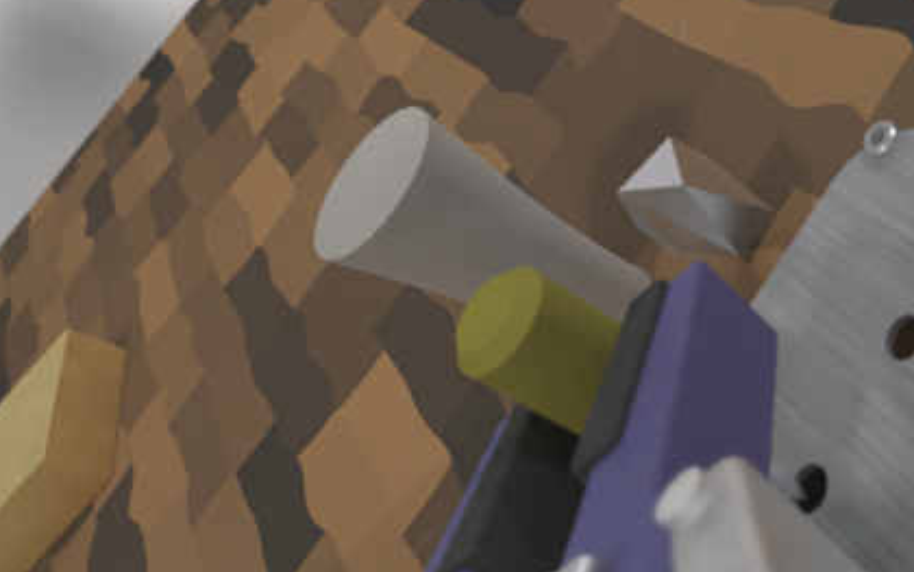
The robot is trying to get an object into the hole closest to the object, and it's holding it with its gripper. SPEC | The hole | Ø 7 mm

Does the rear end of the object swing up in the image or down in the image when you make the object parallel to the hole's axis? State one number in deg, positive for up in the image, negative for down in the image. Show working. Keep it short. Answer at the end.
Tip at [805, 496]
50 mm back along its center line: [544, 345]
If it were straight, that would be at [533, 370]
The difference has a component of 26.9 px up in the image
At about 9.28 px/mm, that's 26.9 / 9.28 = 2.9 mm
Its rear end leans asin(2.9 / 50) = 3° that way, so its tip points down in the image
Answer: -3
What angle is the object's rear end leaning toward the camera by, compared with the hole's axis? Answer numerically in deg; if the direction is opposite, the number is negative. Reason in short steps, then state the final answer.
If it were straight, the object would be seen about 43° from end-on
It's seen about 44° from end-on
Its rear end leans 44 - 43 = 1° away from the camera, so its tip points toward the camera
Answer: -1
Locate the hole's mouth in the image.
[808, 488]
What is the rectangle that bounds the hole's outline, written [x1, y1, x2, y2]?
[789, 463, 828, 514]
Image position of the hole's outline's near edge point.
[825, 496]
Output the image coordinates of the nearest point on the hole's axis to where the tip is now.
[803, 486]
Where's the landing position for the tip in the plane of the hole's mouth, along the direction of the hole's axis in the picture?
[810, 498]
